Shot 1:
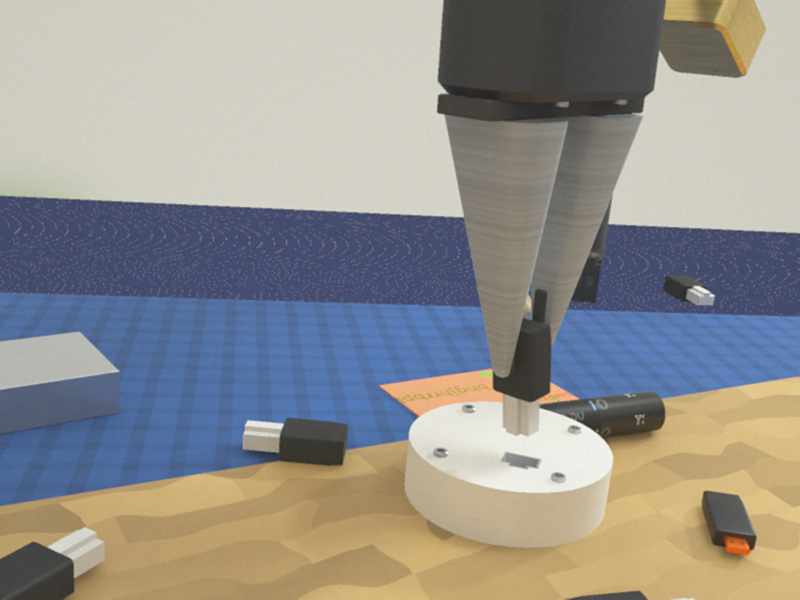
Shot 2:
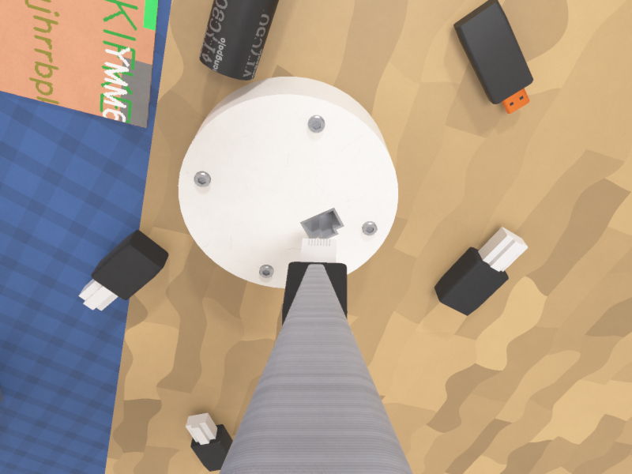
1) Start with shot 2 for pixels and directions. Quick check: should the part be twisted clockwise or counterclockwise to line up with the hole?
counterclockwise
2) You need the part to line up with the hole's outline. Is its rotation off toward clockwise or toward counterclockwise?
It's off toward clockwise.
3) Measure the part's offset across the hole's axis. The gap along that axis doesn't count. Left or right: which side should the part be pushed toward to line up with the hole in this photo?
right
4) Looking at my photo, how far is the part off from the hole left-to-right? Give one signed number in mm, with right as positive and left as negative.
-1.3 mm
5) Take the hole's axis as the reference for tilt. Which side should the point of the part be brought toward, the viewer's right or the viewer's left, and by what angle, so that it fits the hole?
The viewer's left, 4°
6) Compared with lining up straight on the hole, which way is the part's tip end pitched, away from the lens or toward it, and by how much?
Toward the lens, 5°
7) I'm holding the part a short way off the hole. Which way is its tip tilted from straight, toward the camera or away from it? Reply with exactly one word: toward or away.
toward
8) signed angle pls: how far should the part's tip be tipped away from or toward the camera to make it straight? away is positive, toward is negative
+5°
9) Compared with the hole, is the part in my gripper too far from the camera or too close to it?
It's too far from the camera.
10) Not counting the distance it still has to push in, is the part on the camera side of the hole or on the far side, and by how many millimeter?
On the far side, 1.2 mm.
